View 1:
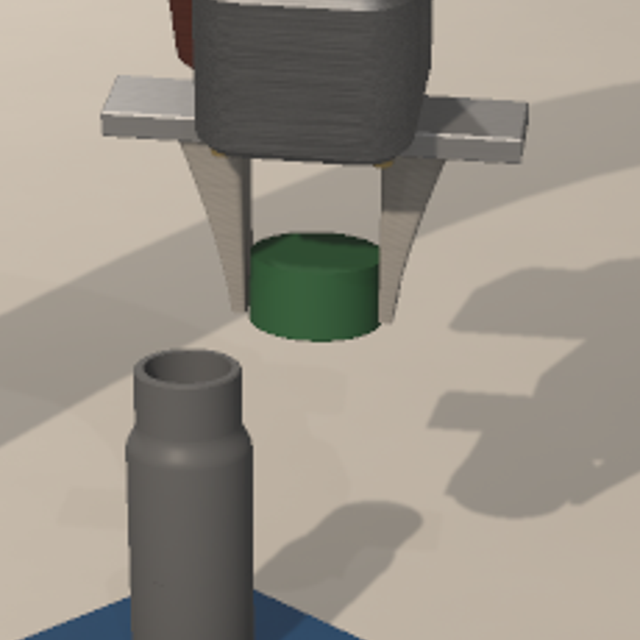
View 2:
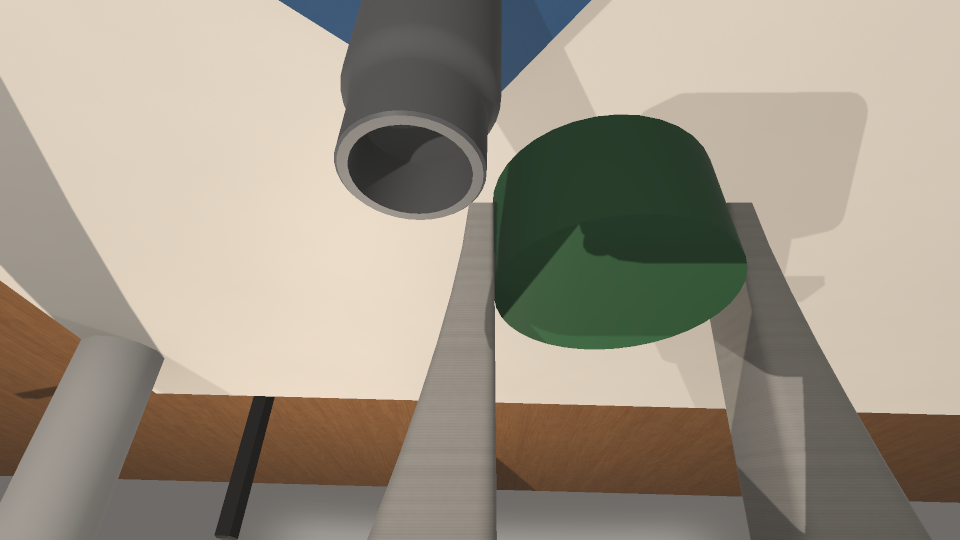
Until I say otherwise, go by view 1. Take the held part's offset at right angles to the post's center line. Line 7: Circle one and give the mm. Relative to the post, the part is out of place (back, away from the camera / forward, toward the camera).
Back, away from the camera, 1.6 mm
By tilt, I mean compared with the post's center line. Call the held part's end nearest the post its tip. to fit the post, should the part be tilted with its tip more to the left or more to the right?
right
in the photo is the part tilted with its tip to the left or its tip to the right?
left
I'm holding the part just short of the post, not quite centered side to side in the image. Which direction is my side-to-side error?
Rightward.
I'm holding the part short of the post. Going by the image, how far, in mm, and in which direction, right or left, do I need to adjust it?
29.5 mm, left
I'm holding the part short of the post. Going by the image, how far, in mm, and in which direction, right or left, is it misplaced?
29.5 mm, right
